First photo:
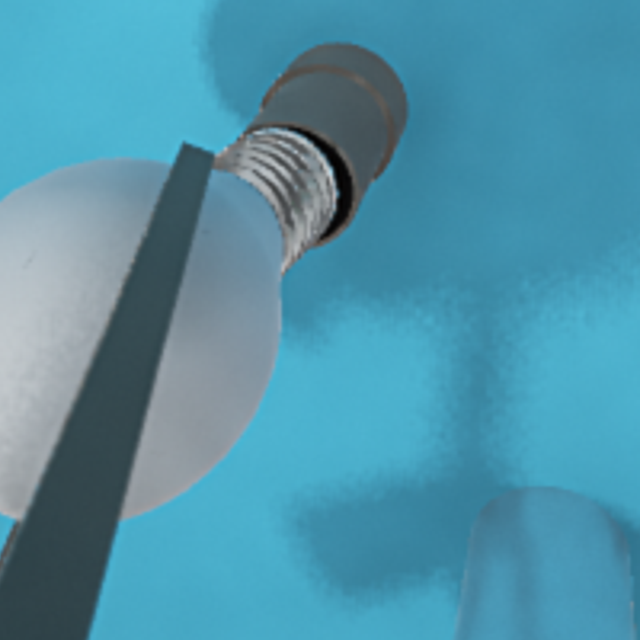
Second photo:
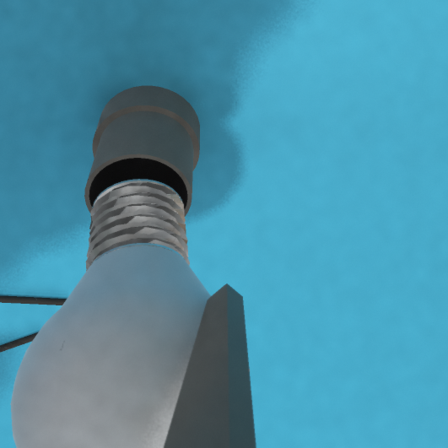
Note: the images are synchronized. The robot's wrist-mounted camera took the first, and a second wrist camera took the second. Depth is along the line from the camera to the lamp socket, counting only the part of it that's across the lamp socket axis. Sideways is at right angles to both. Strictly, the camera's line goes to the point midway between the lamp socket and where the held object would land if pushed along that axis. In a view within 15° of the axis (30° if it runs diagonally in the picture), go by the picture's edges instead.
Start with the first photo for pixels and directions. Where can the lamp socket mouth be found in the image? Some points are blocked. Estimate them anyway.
(290, 186)

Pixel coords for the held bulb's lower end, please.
(281, 186)

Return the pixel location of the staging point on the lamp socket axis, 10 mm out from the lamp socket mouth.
(273, 211)

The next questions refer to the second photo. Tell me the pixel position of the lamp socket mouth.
(139, 197)

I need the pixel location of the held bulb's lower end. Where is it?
(139, 209)

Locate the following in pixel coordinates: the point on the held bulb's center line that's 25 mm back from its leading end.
(138, 276)

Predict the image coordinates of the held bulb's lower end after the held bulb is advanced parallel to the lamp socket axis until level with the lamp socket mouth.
(140, 202)

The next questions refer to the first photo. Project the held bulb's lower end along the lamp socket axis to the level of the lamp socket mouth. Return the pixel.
(286, 178)

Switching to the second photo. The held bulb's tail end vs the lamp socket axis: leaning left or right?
Right

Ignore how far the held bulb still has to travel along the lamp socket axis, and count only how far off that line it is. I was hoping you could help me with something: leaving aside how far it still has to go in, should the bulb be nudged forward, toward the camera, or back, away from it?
forward

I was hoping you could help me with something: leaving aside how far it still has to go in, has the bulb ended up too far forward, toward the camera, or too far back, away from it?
back

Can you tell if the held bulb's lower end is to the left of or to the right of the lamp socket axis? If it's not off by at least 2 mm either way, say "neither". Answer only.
neither

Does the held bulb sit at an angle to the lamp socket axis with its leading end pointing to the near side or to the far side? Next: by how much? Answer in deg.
8 degrees to the near side

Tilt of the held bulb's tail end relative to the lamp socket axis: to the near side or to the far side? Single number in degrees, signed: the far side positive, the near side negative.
8
